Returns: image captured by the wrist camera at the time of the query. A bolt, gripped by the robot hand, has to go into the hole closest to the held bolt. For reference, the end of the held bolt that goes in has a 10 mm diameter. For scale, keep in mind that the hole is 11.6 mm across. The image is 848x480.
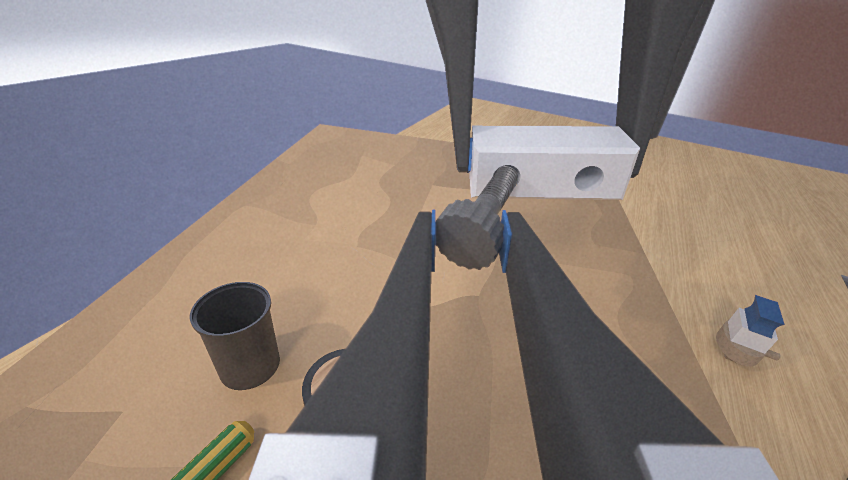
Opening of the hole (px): [506, 177]
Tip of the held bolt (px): [507, 176]
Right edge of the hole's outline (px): [520, 173]
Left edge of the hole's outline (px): [492, 181]
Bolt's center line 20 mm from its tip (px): [489, 203]
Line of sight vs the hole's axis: 27.7 deg
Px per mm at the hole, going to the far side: 2.1
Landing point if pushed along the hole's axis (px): [506, 173]
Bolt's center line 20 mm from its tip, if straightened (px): [513, 200]
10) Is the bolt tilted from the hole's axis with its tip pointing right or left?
Right
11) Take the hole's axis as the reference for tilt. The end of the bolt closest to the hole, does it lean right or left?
It leans right.
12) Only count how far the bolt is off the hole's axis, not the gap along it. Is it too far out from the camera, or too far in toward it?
Too far in toward the camera, 2.0 mm.
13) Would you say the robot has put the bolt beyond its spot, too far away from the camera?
No
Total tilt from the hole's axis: 26.0 deg
